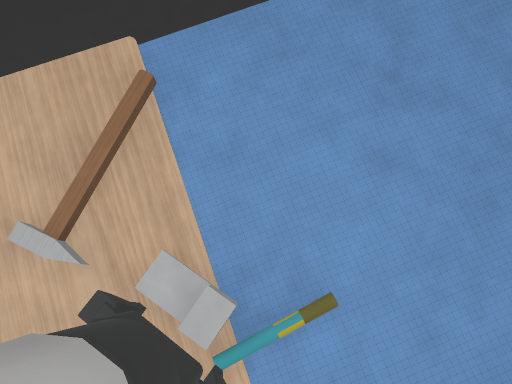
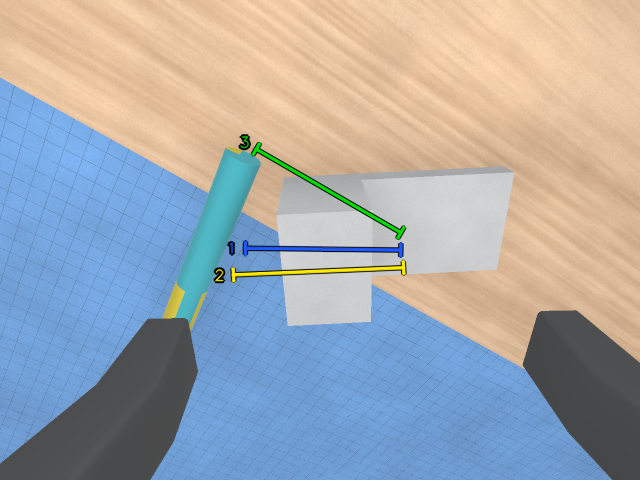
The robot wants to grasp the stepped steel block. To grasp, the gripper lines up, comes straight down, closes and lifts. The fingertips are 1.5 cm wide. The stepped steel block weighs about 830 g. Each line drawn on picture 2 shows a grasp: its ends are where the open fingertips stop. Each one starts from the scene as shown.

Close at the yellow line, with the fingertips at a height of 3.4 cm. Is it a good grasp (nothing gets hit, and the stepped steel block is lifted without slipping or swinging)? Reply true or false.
true

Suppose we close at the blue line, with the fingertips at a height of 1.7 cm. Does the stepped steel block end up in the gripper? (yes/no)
yes

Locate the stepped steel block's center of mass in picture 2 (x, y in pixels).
(358, 238)
